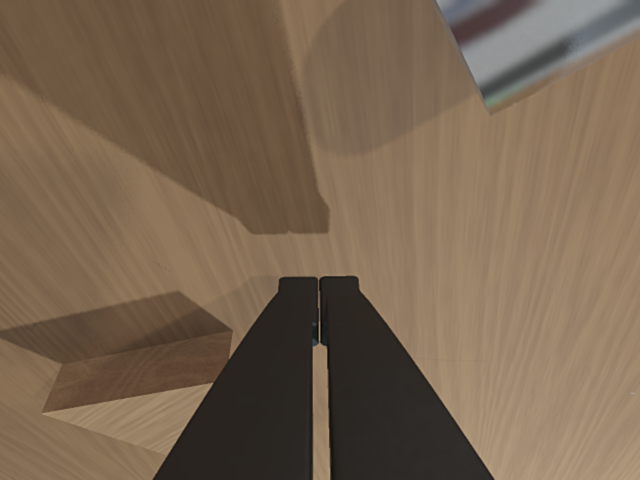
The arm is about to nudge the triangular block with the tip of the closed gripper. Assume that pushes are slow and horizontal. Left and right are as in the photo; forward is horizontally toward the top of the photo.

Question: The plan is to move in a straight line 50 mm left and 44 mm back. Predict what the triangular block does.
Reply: It slides, and turns clockwise by about 15° (seen from above).

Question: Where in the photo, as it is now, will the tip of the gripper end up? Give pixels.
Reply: [164, 377]

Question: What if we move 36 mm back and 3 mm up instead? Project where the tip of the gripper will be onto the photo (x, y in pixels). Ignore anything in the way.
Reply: [319, 369]
